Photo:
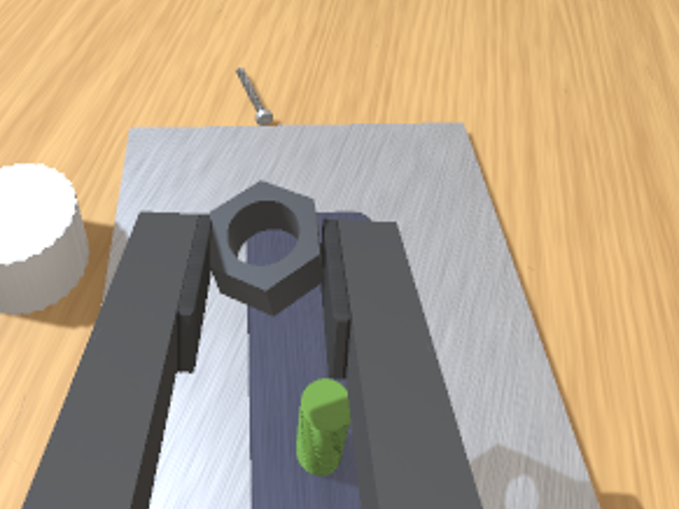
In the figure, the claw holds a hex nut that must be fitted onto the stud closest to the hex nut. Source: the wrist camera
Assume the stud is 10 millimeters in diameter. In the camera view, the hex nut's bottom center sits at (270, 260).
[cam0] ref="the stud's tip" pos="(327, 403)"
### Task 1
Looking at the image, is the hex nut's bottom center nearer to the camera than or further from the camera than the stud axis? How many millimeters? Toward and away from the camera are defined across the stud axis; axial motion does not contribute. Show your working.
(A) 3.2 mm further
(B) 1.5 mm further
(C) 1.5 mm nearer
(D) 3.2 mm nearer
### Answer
Bottom at (270, 260), stud at (327, 403)
Gap along the axis ≈ 39.8 mm
Pushed straight on, it lands at (265, 377)
Its miss has a component of 17.2 px further from the camera
Scale that way ≈ 5.31 px/mm
Offset = 17.2 / 5.31 = 3.2 mm
Answer: A
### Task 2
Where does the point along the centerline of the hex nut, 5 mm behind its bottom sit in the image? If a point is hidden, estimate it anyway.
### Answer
(266, 244)
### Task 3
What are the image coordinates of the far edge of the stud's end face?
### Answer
(328, 378)
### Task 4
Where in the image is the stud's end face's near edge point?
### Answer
(325, 430)
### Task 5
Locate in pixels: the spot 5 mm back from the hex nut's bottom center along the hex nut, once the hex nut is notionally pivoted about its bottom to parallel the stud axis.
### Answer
(271, 241)
